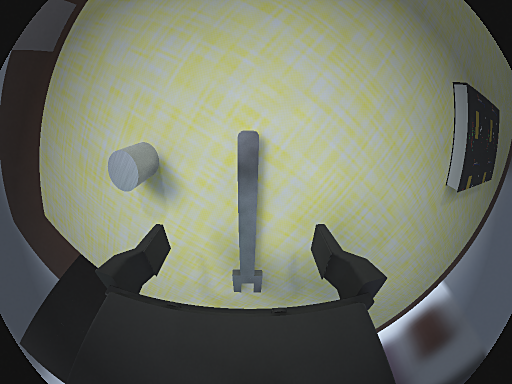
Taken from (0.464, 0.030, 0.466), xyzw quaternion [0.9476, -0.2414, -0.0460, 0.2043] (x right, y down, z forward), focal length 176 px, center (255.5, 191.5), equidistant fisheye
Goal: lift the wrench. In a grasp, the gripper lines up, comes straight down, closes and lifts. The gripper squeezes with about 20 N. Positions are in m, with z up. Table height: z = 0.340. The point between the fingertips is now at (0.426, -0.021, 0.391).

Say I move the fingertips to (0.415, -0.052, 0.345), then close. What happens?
It's held firmly, and lifts cleanly.

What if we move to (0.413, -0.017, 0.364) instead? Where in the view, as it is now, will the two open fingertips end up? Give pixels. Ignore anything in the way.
(166, 217) and (283, 217)

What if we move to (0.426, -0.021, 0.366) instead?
(180, 216) and (303, 215)
